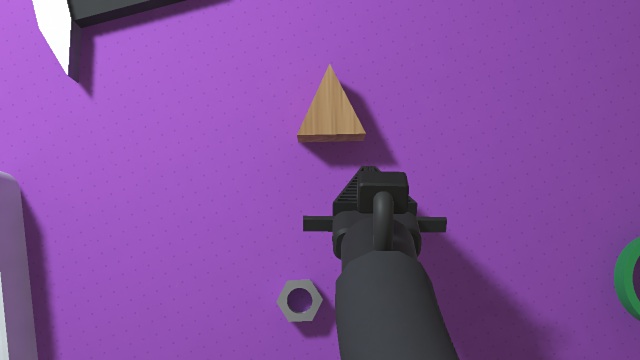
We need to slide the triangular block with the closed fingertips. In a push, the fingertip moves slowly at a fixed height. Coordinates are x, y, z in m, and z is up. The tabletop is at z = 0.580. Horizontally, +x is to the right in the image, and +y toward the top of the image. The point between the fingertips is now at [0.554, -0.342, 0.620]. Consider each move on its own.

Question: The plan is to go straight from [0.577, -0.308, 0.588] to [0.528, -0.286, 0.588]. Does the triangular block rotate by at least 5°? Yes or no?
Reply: Yes

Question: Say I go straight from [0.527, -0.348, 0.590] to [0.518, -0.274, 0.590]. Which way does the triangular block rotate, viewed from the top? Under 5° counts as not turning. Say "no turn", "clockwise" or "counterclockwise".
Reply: no turn

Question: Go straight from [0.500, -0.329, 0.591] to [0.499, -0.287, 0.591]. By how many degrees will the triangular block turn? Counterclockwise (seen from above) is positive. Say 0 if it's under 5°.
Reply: -29

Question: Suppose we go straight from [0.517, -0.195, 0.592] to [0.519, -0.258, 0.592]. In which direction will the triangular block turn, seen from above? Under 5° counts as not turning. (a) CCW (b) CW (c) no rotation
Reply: c

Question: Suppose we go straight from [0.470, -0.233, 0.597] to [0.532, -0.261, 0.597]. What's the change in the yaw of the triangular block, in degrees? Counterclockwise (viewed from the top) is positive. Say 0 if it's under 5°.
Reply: -35

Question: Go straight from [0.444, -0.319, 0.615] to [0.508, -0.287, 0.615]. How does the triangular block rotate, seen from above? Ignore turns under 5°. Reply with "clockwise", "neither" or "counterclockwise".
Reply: counterclockwise

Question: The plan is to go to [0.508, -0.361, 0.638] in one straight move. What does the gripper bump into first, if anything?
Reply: Nothing

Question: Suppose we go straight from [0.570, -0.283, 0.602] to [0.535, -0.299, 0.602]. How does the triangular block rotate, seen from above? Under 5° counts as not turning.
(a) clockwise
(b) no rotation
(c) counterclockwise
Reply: a

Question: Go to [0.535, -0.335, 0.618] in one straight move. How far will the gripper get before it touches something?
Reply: All the way

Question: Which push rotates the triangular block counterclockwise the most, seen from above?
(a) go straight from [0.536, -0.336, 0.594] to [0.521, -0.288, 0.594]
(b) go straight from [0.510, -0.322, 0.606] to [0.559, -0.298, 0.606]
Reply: (b)
